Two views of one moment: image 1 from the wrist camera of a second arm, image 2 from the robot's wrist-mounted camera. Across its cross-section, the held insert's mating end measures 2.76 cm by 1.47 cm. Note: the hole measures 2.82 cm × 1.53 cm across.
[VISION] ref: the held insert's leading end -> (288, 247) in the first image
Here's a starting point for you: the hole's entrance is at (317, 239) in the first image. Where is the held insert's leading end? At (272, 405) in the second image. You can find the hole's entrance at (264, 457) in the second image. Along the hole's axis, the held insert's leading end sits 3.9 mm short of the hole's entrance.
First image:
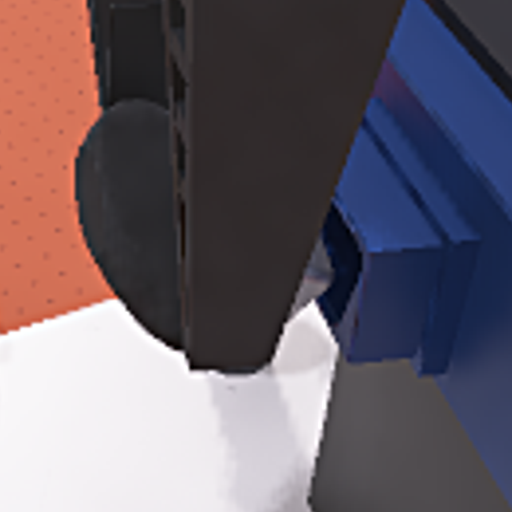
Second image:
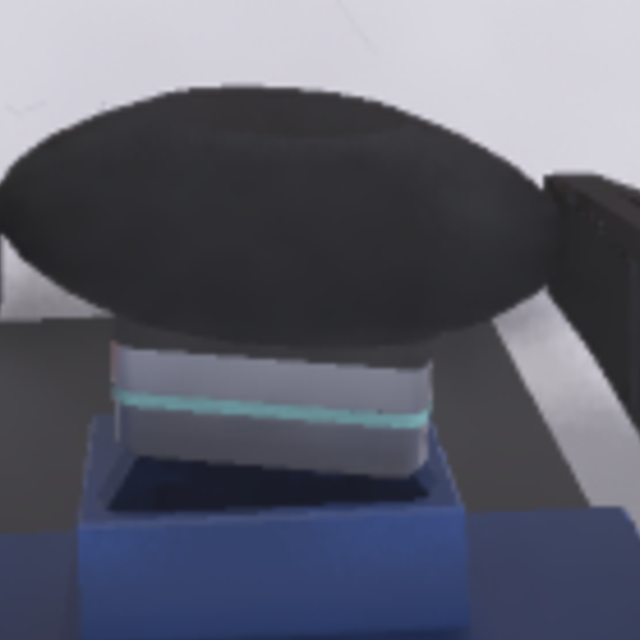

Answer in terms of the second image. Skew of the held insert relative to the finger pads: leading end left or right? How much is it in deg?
0°

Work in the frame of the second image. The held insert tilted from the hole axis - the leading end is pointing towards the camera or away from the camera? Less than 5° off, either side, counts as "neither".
Away

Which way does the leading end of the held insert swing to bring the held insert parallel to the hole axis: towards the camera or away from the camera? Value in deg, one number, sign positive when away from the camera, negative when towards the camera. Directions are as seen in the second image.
-20

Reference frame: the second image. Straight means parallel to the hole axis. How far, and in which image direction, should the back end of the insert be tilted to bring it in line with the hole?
2° to the left

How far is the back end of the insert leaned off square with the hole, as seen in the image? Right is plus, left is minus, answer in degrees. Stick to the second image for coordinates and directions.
2°

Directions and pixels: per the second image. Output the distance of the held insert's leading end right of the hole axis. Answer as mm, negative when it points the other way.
0.9

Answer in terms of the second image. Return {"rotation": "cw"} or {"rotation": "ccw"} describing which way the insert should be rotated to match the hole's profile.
{"rotation": "ccw"}

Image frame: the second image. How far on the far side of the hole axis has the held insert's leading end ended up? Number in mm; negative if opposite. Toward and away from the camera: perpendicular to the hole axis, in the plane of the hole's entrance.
1.8

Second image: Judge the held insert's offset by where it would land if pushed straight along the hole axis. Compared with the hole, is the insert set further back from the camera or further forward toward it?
Further back
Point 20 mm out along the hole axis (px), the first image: (186, 252)
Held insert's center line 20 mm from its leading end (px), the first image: (168, 219)
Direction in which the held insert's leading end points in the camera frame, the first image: [0.91, 0.20, 0.36]
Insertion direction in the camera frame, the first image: [0.98, -0.09, 0.18]
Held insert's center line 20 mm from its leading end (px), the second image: (275, 230)
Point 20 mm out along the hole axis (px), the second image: (255, 241)
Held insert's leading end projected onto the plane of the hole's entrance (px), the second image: (273, 447)
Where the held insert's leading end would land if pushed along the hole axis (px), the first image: (313, 245)
